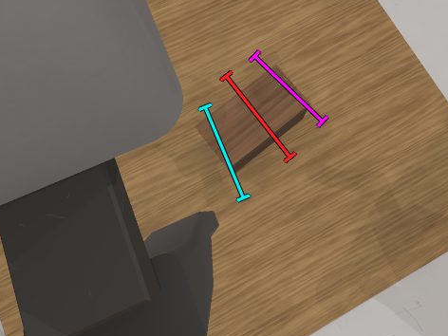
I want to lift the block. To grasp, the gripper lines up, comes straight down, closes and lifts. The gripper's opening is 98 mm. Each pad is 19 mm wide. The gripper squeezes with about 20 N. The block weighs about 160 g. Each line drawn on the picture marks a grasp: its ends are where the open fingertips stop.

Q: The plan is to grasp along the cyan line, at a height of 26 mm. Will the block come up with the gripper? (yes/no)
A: yes
